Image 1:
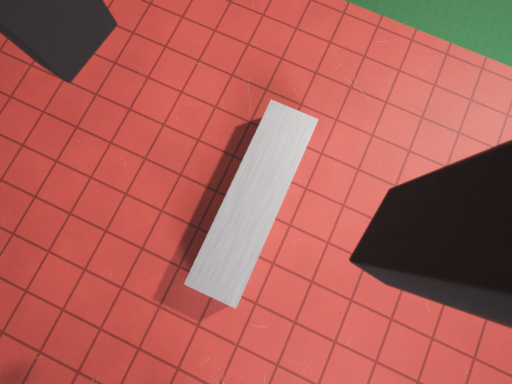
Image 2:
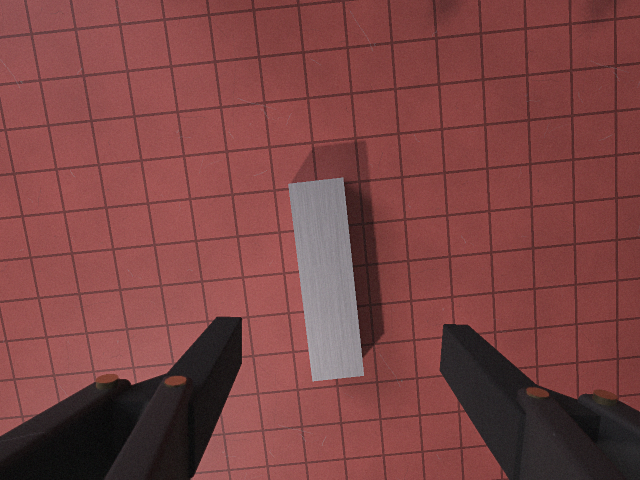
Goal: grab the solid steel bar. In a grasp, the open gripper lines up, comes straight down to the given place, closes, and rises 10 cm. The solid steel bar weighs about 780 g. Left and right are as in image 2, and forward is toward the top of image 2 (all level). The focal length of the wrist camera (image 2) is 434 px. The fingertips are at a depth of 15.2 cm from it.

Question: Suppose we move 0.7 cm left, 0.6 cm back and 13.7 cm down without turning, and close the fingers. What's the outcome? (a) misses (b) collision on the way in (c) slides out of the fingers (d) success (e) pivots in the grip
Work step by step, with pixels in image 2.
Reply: Open fingertips: (267, 274) and (373, 277)
Their height above the table: 0.7 cm
Way in: clear.
The fingers overlap it by 1.7 cm from their tips.
Width at the pads: 3.5 cm
Once gripped, the pads press on it about 5° from head-on.
Weight: about 780 g
Center of mass: (327, 278), 0.1 cm horizontally from the middle of where it's gripped
The pads can hold that.
Answer: d

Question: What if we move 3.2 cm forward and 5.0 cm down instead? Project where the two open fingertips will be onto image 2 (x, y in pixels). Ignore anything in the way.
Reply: (259, 232) and (413, 237)

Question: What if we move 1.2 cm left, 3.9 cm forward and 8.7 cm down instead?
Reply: (246, 212) and (377, 216)
